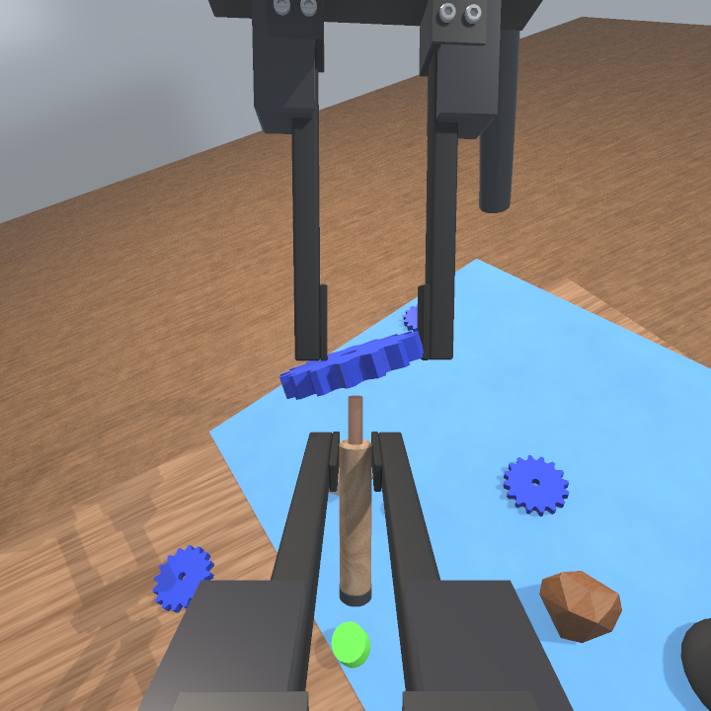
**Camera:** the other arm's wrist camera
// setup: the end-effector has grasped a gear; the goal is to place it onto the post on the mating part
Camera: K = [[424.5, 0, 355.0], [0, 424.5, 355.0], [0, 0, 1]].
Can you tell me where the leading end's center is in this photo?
(355, 373)

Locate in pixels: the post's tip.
(355, 396)

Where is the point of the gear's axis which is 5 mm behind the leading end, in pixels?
(350, 360)

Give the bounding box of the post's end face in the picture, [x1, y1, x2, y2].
[348, 395, 362, 398]

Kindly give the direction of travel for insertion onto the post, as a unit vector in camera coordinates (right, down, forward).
[0.00, 1.00, 0.10]

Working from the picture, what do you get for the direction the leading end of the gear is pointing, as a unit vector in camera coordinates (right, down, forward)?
[0.30, 0.95, 0.10]

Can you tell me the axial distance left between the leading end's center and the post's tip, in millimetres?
8

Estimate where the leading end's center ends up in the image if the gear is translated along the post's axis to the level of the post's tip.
(355, 395)

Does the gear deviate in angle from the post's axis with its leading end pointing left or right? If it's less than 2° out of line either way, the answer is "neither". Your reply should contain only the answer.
Right
